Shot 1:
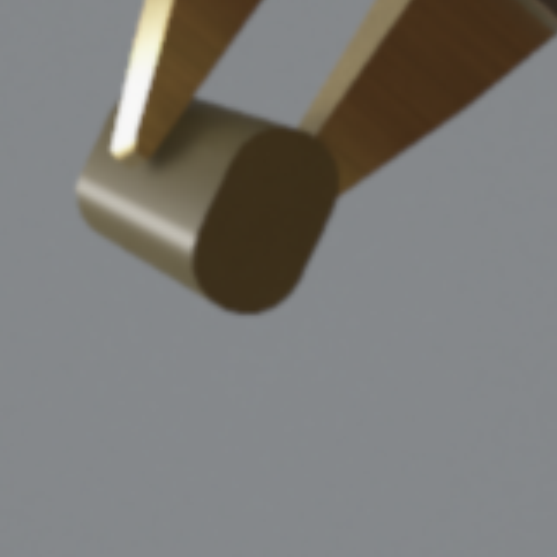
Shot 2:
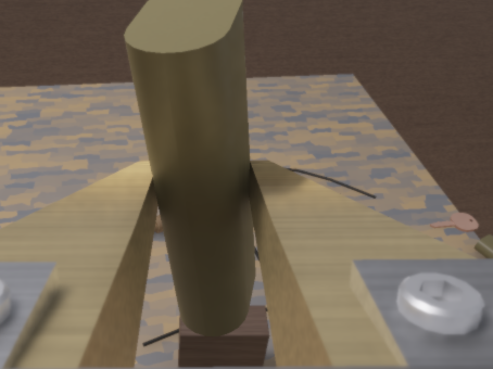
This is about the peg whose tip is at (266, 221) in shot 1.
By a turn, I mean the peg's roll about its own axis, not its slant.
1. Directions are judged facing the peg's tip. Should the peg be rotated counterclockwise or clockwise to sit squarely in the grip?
clockwise
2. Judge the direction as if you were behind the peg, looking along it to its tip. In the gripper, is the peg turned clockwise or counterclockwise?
clockwise
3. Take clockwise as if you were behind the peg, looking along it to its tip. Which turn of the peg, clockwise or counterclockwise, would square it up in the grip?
counterclockwise
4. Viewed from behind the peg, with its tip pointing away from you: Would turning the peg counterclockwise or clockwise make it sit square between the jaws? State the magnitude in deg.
13° counterclockwise
